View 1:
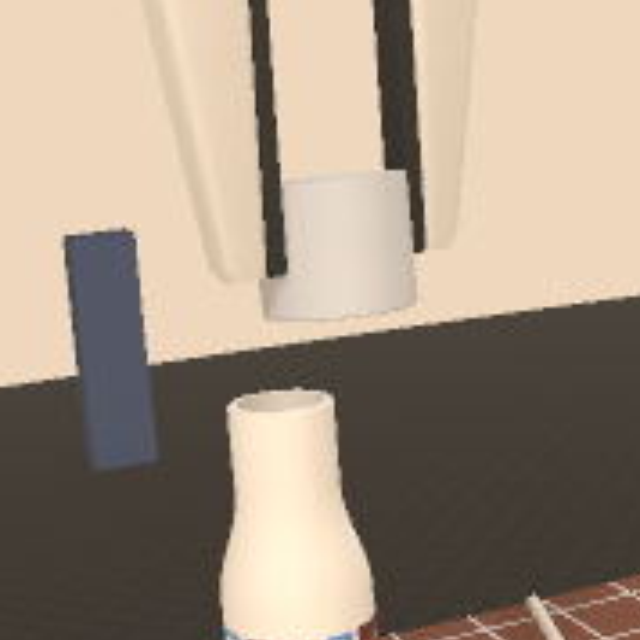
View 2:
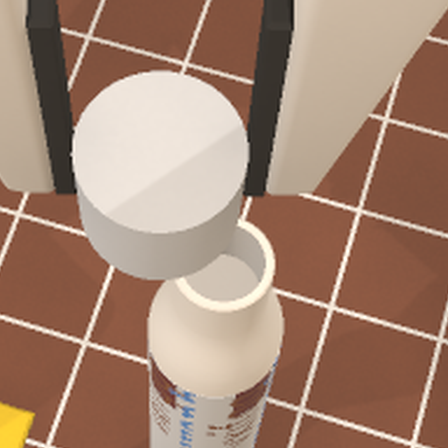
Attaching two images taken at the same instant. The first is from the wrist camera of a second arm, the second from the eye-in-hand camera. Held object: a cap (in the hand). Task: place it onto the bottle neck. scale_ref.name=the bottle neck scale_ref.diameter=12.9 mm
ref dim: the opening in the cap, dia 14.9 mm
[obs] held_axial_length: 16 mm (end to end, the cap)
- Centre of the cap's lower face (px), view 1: (340,309)

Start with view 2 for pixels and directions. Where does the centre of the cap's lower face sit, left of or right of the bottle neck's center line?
Left

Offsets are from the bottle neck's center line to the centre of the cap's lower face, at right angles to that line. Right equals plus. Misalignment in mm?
-8.1 mm
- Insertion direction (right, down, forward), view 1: [0.07, 0.97, 0.24]
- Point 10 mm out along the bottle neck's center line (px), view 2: (226,230)

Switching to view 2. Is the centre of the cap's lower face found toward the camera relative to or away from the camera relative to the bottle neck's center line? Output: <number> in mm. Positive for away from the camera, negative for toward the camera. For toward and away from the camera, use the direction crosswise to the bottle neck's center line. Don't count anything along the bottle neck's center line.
+2.6

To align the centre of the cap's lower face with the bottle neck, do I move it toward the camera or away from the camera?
Toward
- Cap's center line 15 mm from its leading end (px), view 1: (328,185)
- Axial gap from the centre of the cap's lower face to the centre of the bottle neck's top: 10.2 mm

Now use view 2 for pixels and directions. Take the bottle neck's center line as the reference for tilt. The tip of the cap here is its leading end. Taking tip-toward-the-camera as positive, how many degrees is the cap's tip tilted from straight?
-3 degrees

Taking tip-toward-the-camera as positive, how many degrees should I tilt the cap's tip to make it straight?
3 degrees
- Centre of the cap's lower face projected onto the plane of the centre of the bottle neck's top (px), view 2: (159,238)
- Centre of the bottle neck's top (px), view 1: (280,401)
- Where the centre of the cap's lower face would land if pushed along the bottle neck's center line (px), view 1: (346,391)
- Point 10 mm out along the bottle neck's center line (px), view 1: (273,319)
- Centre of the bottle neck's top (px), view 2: (223,262)

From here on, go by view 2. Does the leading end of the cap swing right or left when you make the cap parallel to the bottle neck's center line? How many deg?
0°

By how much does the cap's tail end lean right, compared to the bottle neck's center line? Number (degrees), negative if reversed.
0
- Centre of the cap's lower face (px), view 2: (159,205)

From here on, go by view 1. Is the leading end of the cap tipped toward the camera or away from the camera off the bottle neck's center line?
Toward

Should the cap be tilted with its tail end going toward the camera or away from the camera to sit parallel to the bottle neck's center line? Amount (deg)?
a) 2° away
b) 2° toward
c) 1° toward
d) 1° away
b
